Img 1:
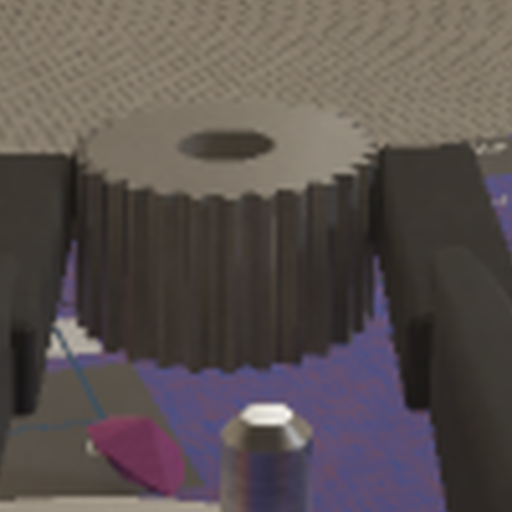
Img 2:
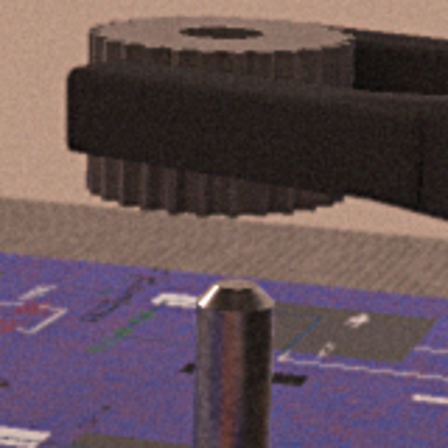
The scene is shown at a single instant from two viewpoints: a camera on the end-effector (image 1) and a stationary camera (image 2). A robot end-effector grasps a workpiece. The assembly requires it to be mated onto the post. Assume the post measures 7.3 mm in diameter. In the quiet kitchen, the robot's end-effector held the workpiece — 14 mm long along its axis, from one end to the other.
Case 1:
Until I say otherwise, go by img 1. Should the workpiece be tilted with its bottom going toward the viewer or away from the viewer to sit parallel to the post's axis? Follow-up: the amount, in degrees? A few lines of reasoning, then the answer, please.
If it were straight, the workpiece would be seen about 66° from end-on
It's seen about 66° from end-on
Its back end leans 66 - 66 = 0°
Answer: 0 degrees
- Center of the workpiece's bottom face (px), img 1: (224, 310)
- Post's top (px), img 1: (267, 414)
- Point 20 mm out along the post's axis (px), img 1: (271, 188)
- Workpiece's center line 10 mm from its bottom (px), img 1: (225, 195)
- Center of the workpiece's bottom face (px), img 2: (217, 189)
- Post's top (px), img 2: (235, 283)
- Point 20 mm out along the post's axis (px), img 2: (242, 69)
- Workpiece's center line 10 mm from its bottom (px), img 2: (220, 79)
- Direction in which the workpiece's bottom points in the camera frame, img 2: [-0.03, 0.97, 0.23]
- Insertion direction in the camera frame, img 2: [-0.03, 0.97, 0.23]
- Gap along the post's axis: 9.5 mm
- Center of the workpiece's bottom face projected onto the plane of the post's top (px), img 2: (214, 291)
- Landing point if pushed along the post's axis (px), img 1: (222, 415)

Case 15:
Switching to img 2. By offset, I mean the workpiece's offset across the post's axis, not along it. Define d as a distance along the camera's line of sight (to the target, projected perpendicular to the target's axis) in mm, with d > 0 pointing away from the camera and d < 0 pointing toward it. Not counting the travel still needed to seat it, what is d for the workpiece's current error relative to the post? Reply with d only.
-3.0

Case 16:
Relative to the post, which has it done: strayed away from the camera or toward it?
toward
